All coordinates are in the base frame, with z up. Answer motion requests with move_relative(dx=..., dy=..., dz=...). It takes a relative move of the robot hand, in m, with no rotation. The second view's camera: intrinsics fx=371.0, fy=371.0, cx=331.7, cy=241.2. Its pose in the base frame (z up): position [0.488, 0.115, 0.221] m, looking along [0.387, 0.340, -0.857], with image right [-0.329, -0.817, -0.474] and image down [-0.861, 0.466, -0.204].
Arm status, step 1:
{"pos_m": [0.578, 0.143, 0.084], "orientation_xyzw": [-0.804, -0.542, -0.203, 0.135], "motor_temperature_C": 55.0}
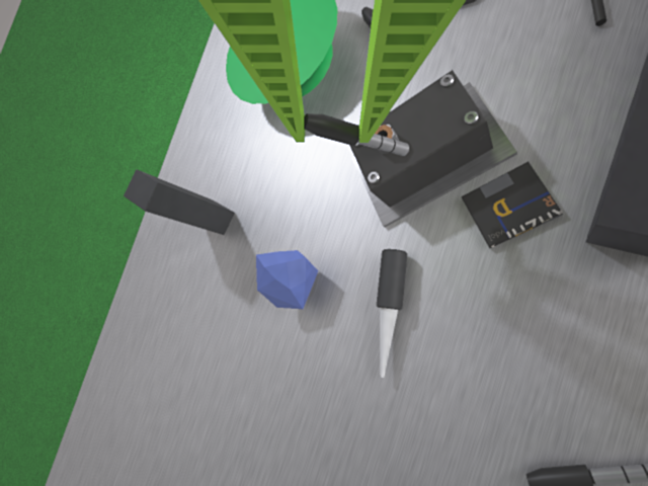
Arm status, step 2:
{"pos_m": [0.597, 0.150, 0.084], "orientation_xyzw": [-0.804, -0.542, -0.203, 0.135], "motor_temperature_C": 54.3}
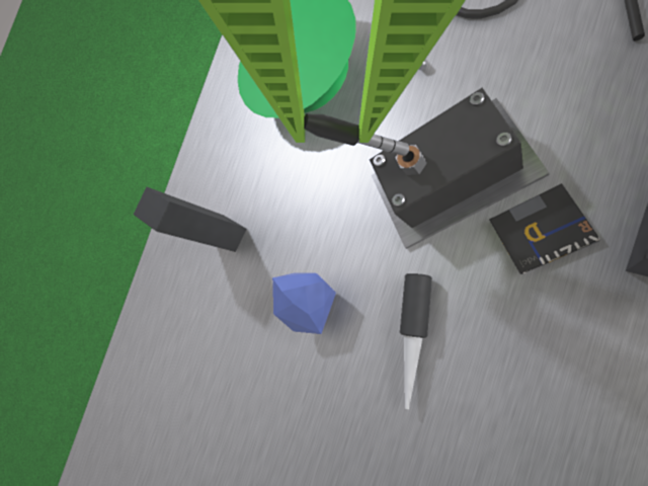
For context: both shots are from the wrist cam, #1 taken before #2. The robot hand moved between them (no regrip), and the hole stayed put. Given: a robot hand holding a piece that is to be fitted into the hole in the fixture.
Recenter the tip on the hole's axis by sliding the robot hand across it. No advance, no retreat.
move_relative(dx=-0.001, dy=0.001, dz=0.000)
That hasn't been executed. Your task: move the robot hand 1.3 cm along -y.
move_relative(dx=0.000, dy=-0.013, dz=0.000)
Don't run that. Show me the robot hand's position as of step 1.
[0.578, 0.143, 0.084]
